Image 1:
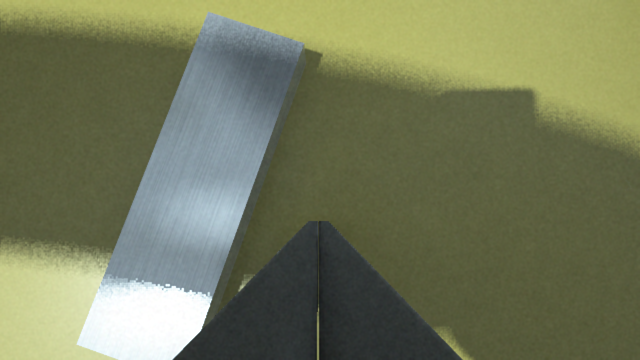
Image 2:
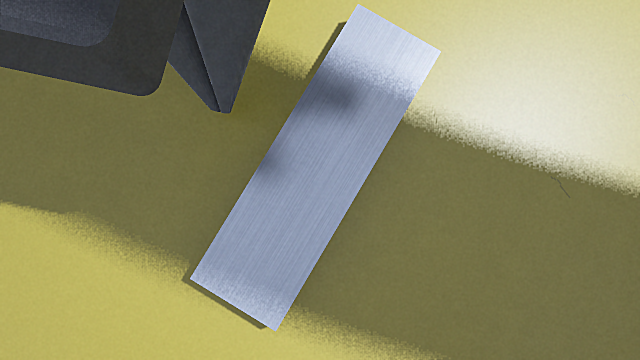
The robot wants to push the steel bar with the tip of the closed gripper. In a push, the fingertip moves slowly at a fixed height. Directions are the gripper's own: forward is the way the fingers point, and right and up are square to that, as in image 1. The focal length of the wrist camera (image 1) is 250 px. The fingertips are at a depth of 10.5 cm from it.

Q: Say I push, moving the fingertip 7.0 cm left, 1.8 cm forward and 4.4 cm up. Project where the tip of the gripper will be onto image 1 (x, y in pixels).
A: [157, 113]

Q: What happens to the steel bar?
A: It slides, and turns counterclockwise by about 40° (seen from above).
